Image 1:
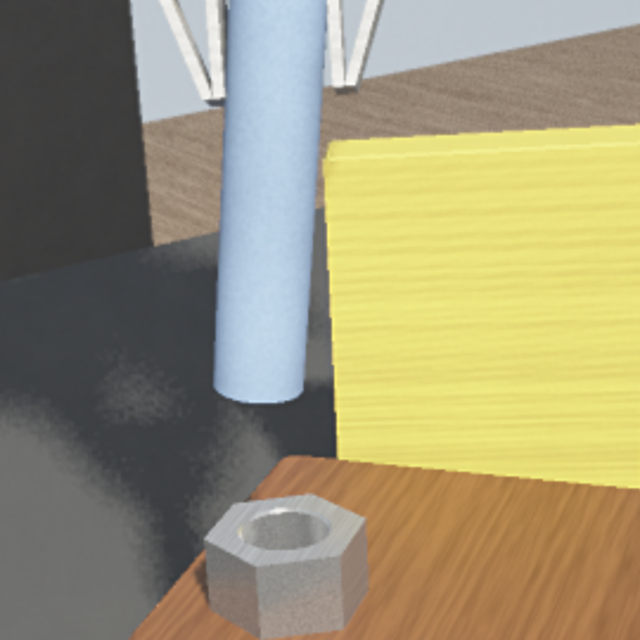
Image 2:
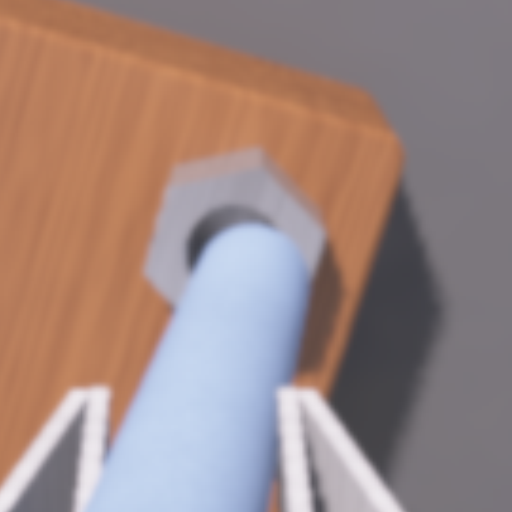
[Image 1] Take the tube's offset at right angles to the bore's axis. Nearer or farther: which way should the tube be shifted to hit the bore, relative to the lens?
Farther
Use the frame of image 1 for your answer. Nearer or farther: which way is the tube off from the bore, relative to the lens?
Nearer
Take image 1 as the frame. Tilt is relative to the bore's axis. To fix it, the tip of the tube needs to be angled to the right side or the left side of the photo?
It needs to be angled to the right side.
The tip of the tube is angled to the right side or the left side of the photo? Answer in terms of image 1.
It is angled to the left side.
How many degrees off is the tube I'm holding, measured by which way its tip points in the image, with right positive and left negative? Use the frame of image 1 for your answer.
-6.5°
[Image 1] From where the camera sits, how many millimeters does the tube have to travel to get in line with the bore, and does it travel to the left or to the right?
2.7 mm, to the right
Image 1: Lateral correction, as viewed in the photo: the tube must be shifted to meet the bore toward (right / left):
Right
